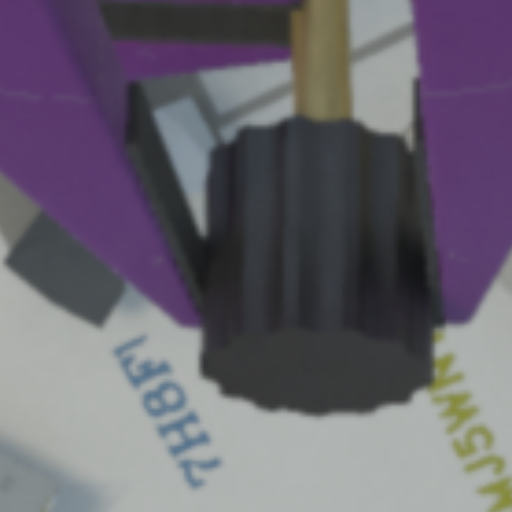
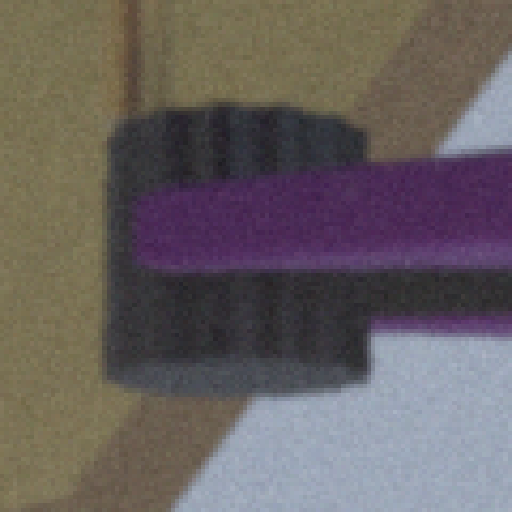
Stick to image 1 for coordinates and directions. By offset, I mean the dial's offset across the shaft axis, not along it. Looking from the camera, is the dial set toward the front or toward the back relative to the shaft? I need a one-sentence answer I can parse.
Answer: It is set toward the front.
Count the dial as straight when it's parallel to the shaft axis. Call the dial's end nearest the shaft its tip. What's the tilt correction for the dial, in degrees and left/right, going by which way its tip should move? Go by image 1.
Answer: 2° left
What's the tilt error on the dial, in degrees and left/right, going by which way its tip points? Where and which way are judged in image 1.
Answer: 2° right
